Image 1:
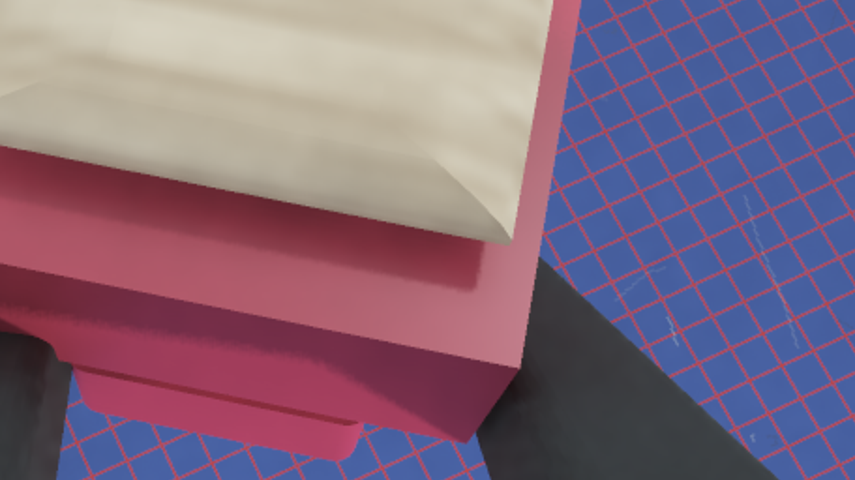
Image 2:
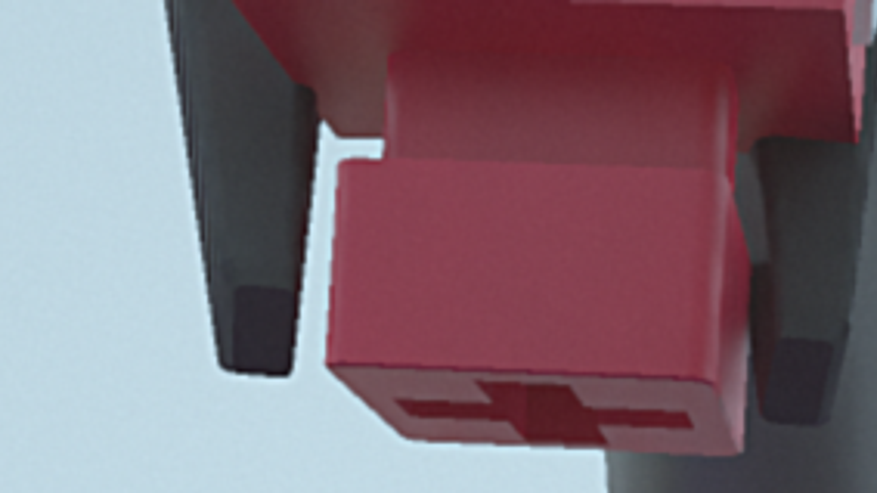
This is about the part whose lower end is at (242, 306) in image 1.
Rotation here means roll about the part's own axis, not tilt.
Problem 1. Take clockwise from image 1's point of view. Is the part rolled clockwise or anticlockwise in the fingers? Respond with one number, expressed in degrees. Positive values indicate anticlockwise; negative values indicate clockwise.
-13
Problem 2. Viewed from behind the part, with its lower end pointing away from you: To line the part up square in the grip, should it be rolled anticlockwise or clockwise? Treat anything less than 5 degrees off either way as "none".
anticlockwise
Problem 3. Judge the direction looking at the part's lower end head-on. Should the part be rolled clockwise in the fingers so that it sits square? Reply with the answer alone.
yes
